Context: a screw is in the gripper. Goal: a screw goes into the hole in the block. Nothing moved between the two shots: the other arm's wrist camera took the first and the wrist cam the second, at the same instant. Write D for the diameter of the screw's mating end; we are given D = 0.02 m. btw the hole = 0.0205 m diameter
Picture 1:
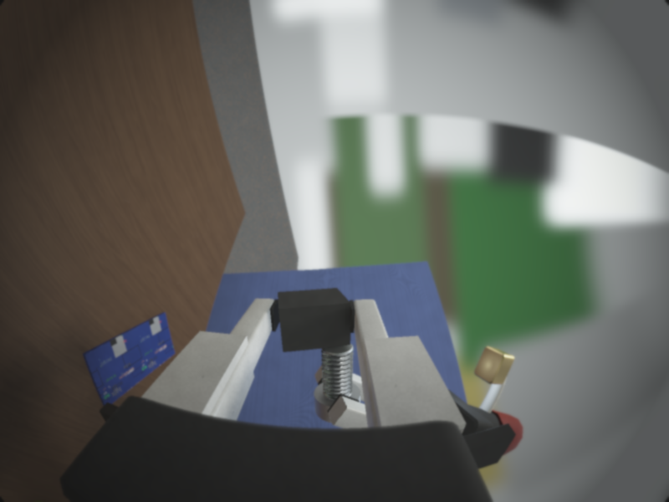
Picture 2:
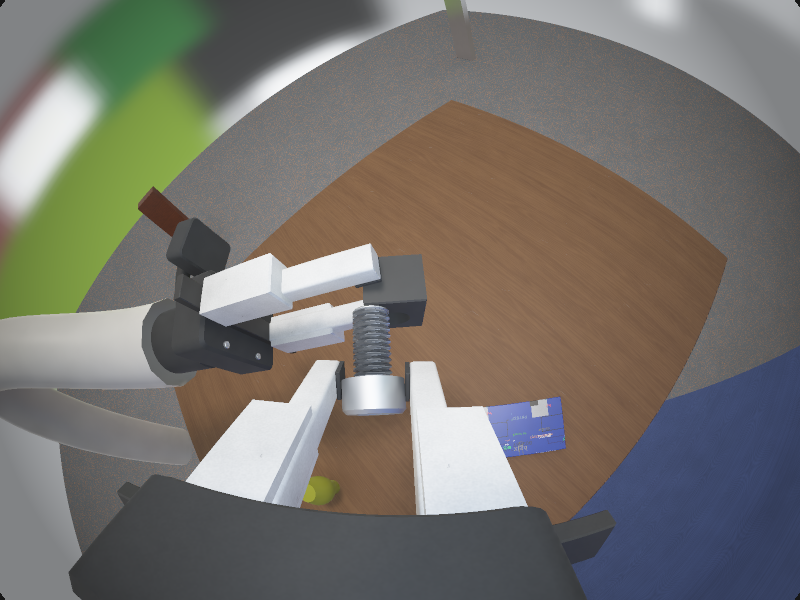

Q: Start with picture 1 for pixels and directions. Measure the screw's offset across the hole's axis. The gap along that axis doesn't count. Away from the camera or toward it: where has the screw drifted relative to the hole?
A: Toward it
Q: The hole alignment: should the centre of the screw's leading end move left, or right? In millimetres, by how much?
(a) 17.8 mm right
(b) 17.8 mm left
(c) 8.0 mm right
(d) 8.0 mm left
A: b
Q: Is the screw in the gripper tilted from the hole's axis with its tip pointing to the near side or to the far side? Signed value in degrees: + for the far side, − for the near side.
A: 1
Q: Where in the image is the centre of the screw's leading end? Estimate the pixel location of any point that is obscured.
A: [337, 346]
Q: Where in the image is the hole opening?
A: [308, 339]
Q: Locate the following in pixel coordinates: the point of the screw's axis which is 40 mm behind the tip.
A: [337, 396]
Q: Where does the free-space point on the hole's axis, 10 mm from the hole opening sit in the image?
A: [309, 352]
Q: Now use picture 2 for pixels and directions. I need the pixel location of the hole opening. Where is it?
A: [392, 319]
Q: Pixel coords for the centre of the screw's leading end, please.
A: [370, 311]
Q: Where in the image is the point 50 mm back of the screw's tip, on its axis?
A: [374, 407]
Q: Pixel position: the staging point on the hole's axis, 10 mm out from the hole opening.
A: [393, 335]
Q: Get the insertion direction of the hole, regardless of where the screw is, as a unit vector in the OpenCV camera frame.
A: [-0.08, -0.91, 0.40]
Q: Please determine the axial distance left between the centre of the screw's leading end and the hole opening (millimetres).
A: 1.0 mm
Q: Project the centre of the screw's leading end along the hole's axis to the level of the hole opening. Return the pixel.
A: [370, 309]
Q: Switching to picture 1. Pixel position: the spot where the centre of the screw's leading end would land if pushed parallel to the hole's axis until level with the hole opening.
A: [337, 344]
